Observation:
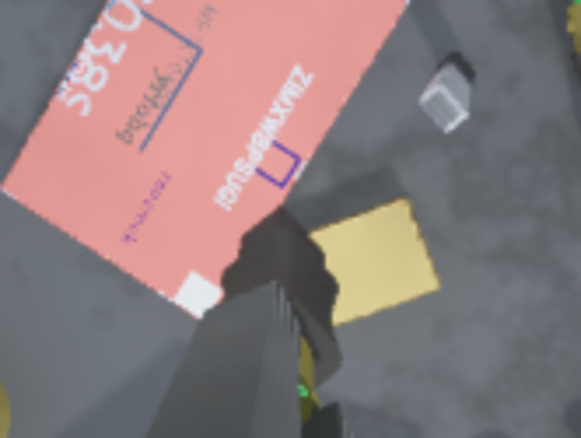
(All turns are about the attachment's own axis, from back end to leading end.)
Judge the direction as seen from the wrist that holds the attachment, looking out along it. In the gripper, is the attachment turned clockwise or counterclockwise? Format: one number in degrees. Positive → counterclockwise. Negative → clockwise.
16
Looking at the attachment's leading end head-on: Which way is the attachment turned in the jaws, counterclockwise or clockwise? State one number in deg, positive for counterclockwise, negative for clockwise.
-16
